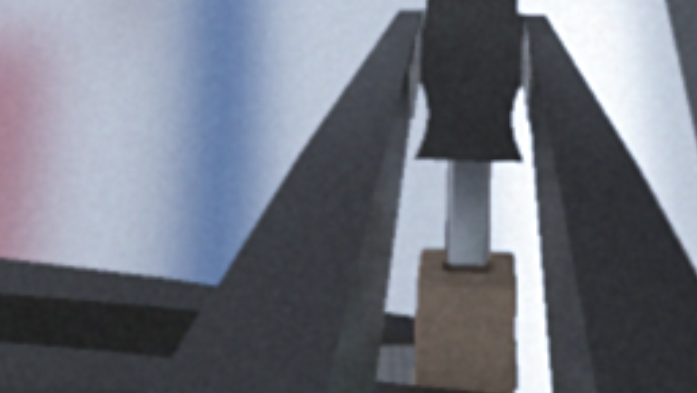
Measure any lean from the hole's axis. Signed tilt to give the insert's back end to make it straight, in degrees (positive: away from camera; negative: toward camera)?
-13.9°
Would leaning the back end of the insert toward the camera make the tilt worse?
No
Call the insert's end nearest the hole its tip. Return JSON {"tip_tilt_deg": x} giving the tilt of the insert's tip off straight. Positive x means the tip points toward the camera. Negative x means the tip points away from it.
{"tip_tilt_deg": 13.9}
